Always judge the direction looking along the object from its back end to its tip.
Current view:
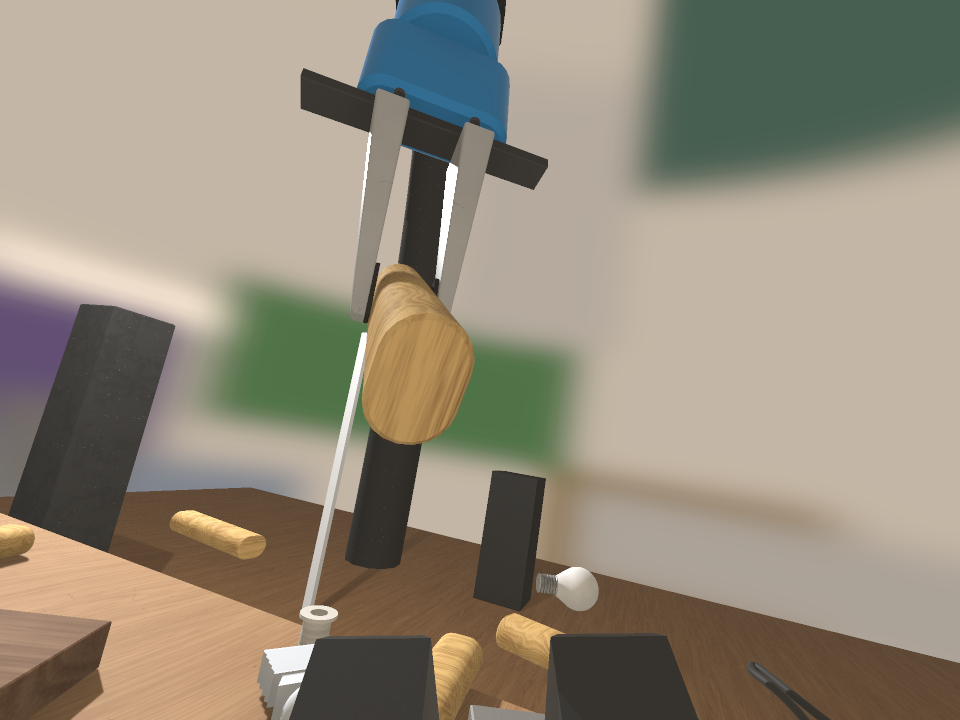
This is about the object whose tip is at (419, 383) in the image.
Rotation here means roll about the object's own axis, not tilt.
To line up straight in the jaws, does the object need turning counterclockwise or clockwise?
Clockwise
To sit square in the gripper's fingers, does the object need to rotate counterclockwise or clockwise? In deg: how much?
Clockwise, 5 degrees
